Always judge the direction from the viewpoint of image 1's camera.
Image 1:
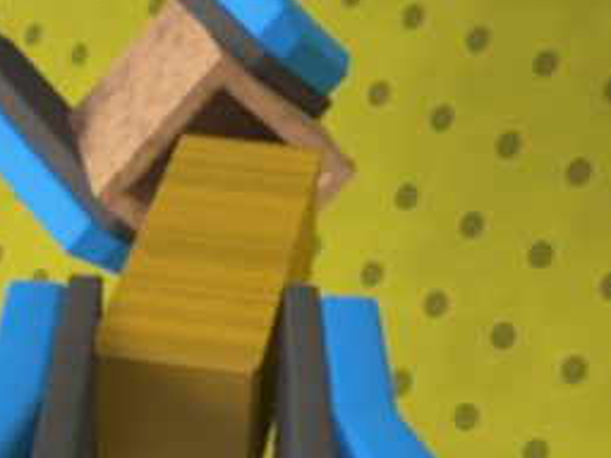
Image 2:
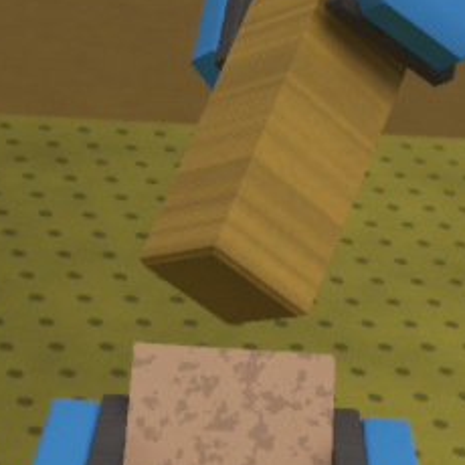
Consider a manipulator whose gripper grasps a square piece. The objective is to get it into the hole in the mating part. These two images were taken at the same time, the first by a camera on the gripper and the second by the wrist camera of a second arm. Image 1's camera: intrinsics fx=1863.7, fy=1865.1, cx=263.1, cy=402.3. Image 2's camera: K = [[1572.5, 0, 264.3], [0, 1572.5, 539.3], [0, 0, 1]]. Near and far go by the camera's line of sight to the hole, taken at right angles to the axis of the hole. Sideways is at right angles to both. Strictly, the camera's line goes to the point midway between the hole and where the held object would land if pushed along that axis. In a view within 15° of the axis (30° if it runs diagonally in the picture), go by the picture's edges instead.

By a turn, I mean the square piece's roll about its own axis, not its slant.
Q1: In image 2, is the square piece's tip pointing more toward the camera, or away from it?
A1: toward

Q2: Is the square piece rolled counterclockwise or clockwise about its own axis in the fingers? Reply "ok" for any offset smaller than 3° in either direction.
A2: ok
